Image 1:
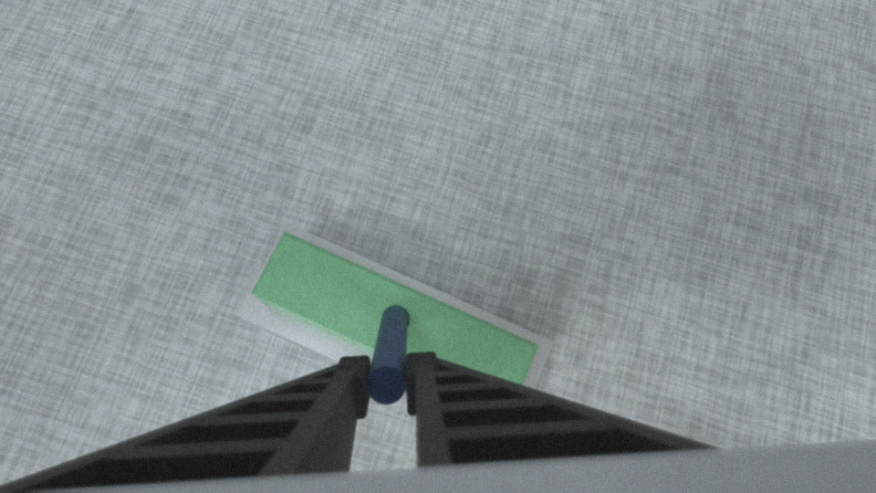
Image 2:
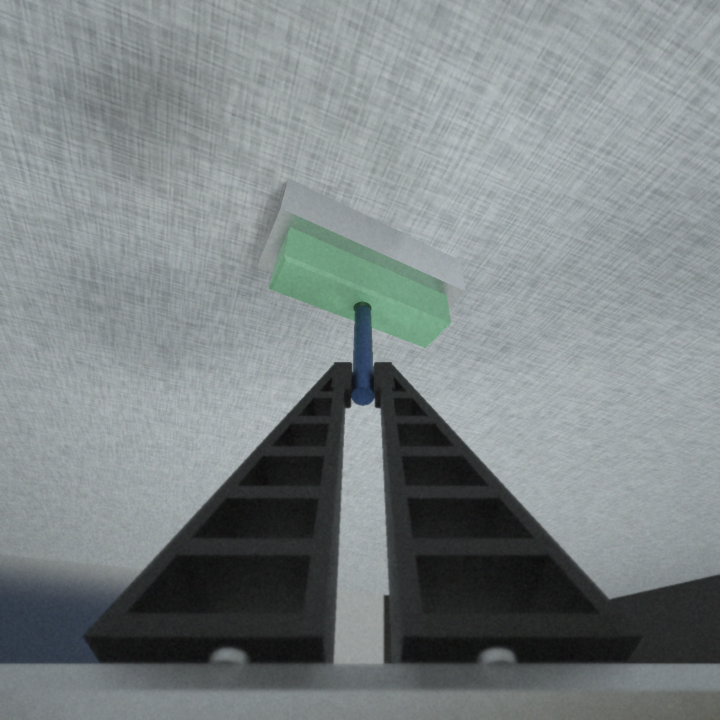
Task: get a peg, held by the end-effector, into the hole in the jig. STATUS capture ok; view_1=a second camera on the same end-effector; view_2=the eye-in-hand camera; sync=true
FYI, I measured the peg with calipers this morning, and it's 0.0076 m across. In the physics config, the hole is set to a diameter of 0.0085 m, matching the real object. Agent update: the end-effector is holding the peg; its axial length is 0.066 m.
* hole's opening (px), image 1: (395, 319)
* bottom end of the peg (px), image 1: (394, 318)
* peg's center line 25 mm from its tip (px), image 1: (392, 337)
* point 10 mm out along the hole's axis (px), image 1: (395, 313)
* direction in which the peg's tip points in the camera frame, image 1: [-0.04, -0.09, 1.00]
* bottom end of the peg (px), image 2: (362, 313)
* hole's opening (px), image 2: (362, 308)
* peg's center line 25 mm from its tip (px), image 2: (362, 338)
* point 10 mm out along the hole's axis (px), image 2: (361, 323)
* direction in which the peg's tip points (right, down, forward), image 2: [0.00, -0.52, 0.86]
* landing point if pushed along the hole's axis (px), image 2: (363, 308)
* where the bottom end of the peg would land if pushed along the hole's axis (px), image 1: (394, 320)
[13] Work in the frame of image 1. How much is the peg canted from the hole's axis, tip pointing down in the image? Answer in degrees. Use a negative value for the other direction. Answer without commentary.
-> -20
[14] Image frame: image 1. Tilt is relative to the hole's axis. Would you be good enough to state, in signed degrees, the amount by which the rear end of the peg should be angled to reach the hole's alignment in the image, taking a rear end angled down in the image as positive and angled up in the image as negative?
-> -20°
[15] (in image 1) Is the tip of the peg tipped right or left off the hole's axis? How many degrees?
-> 0°
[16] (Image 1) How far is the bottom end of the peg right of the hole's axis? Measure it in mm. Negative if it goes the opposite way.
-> -0.3
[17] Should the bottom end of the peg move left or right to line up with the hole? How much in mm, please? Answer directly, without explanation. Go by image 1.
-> 0.3 mm right
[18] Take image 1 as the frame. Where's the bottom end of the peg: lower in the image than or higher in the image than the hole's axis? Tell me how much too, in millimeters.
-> 0.3 mm lower
